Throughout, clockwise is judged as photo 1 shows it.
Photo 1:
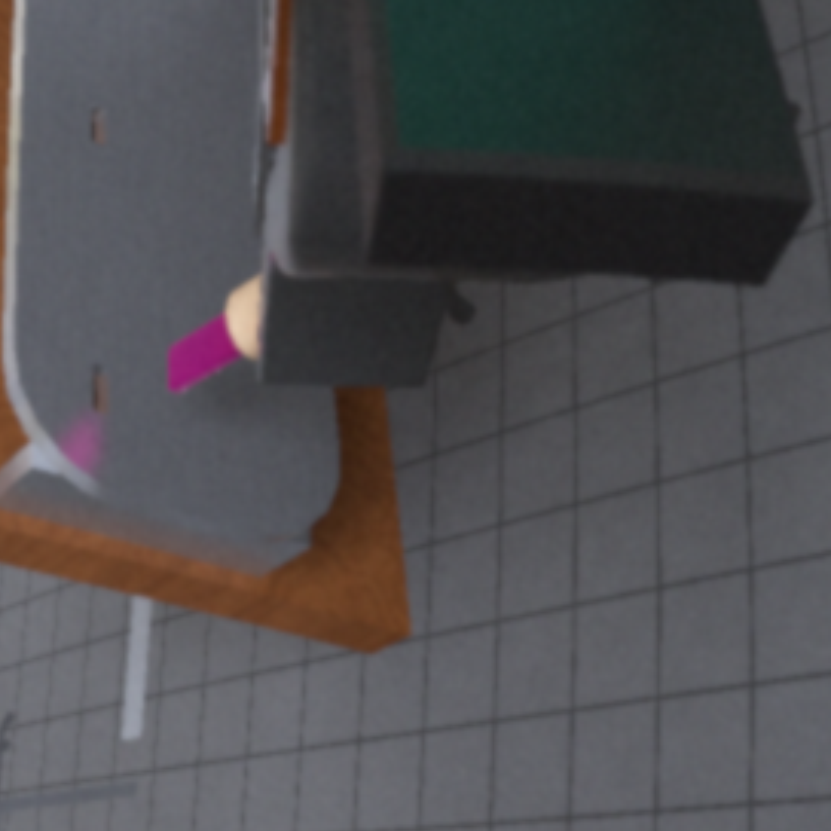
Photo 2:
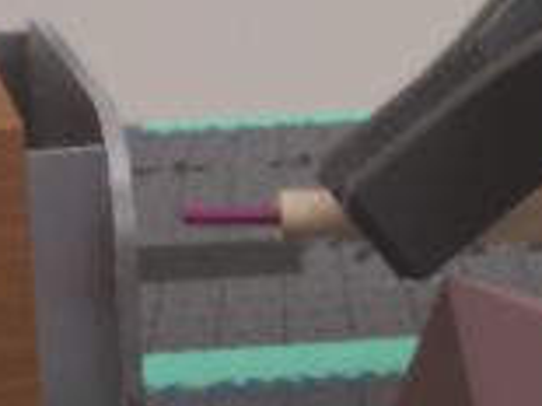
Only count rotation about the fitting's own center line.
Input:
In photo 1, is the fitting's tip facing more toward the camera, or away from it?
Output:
away
